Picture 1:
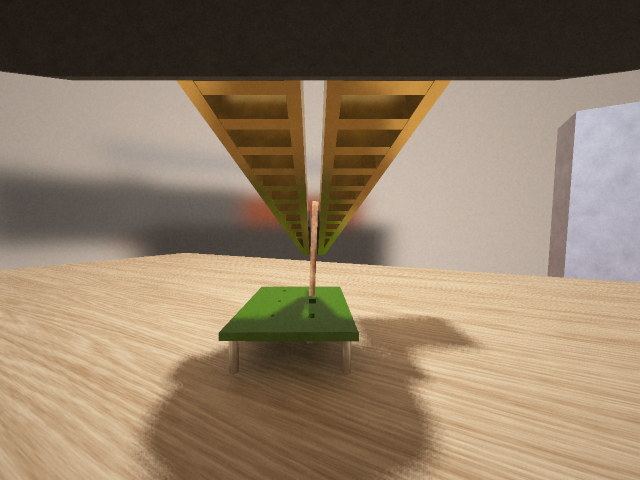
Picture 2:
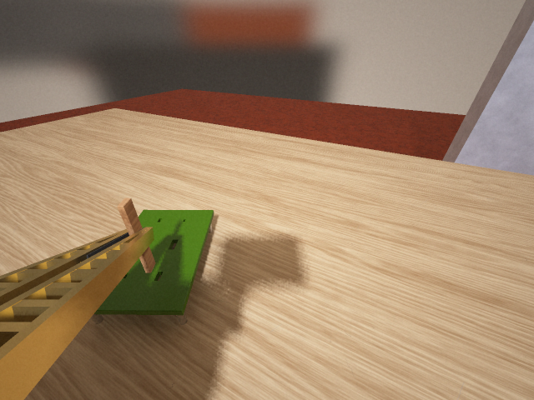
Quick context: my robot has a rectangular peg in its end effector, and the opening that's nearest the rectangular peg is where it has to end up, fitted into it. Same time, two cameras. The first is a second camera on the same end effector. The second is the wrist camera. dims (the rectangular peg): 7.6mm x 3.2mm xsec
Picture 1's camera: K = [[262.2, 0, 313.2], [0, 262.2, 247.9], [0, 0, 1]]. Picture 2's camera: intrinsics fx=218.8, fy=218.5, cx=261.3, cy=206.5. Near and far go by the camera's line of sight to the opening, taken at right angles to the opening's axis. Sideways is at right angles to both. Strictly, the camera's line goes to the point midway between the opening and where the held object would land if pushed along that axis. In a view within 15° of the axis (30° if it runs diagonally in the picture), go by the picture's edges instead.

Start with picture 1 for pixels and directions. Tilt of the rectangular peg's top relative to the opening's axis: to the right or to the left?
Right
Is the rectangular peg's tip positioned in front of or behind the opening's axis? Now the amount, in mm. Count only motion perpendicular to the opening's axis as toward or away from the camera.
In front, 3.8 mm
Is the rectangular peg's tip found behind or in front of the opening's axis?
In front
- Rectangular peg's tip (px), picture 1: [311, 294]
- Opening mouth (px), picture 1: [311, 315]
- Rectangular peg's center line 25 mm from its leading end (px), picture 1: [313, 250]
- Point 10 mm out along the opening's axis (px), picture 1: [311, 298]
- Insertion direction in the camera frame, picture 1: [0.00, 1.00, 0.08]
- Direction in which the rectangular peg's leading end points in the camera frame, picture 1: [-0.04, 1.00, 0.08]
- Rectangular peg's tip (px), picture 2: [150, 268]
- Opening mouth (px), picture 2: [158, 276]
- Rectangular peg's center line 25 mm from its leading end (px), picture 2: [139, 240]
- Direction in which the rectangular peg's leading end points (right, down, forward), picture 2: [-0.04, 0.81, 0.59]
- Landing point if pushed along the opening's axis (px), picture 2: [156, 280]
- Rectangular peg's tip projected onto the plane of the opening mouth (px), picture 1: [312, 317]
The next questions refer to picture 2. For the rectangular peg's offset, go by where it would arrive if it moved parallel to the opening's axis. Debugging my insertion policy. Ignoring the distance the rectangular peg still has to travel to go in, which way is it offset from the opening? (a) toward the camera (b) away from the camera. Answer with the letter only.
a
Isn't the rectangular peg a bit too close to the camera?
Yes
